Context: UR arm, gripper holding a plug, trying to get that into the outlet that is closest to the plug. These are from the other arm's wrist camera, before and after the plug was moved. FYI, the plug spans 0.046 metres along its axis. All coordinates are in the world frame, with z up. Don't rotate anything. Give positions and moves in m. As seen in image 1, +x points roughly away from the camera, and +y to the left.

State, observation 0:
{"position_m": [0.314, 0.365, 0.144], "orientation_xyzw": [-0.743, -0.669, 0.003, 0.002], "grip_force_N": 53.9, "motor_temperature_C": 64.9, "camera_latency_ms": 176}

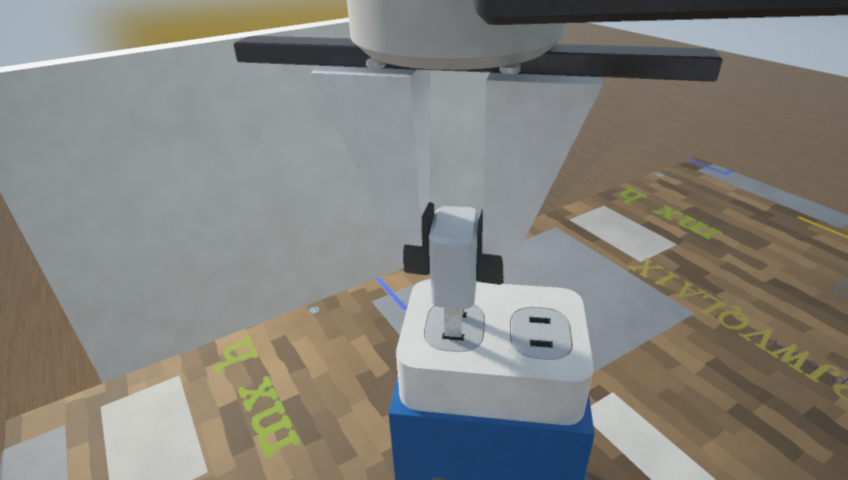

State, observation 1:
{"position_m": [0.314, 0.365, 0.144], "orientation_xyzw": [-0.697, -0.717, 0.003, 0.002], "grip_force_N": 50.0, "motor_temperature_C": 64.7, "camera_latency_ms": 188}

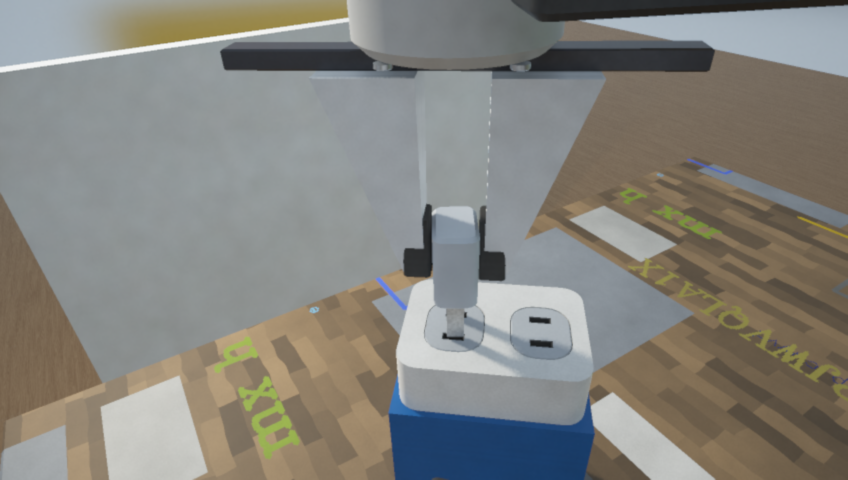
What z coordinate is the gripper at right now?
0.144
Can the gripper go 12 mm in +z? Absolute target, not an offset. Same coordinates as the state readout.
[0.314, 0.365, 0.156]
